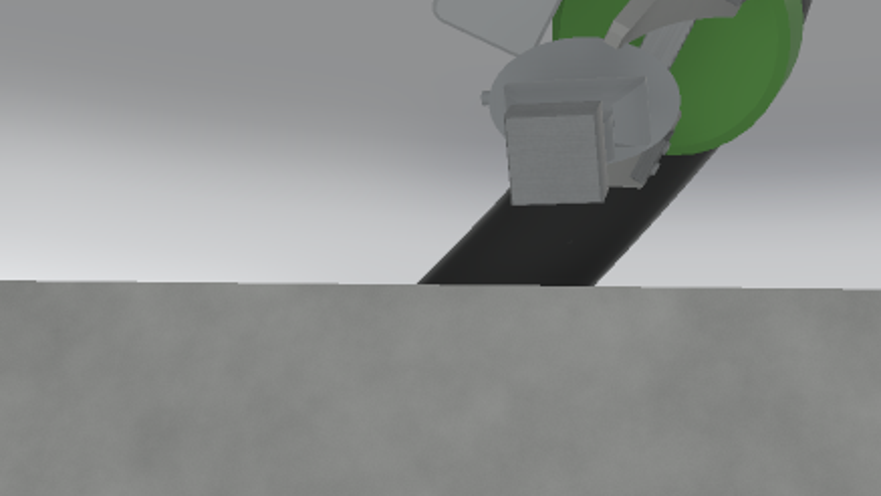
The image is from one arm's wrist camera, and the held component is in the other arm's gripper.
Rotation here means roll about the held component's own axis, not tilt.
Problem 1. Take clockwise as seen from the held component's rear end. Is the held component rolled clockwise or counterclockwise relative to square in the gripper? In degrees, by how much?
clockwise, 31°
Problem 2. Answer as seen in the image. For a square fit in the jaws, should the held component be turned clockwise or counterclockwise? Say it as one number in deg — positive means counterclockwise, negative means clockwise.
-31
